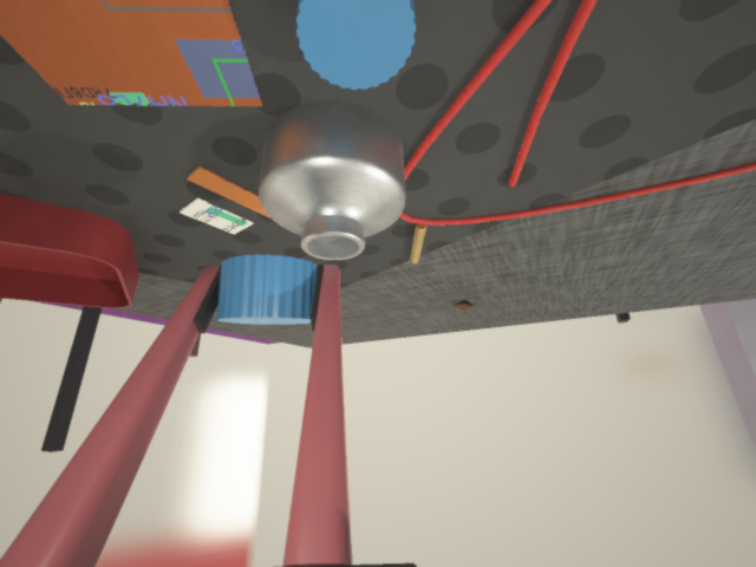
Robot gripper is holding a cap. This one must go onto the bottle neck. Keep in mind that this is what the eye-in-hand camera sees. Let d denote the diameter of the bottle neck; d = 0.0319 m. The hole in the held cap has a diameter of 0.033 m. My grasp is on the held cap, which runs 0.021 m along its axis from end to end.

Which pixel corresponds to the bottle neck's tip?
[333, 247]
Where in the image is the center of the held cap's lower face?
[272, 267]
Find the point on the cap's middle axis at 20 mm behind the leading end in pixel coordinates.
[270, 318]
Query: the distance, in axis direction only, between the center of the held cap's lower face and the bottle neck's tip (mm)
22 mm
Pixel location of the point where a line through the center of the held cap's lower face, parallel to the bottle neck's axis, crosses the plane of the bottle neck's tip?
[276, 218]
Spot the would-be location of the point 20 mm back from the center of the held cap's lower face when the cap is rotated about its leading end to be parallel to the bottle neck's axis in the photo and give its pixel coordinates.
[268, 316]
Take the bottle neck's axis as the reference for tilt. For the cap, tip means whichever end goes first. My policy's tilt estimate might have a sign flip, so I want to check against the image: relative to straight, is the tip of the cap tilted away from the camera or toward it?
The tip is tilted toward the camera.
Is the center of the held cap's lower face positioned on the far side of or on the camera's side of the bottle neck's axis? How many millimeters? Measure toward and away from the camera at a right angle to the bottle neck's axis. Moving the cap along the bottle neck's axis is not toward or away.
camera's side, 24 mm
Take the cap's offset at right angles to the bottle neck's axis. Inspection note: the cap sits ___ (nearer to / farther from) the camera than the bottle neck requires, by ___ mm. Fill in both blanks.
Nearer to, 24 mm
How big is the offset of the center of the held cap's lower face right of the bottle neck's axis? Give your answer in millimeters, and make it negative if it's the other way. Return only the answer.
-26
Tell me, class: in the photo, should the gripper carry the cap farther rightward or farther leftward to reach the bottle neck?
It should carry it farther rightward.
